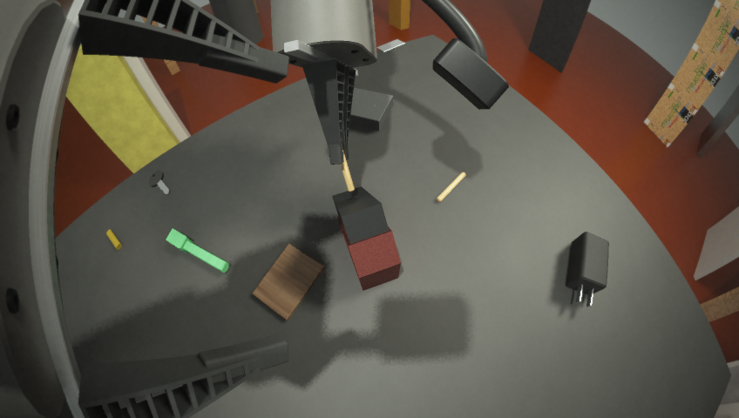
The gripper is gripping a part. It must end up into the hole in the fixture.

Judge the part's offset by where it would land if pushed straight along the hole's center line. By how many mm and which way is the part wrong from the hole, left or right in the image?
3 mm right
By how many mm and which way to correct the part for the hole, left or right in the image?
3 mm left
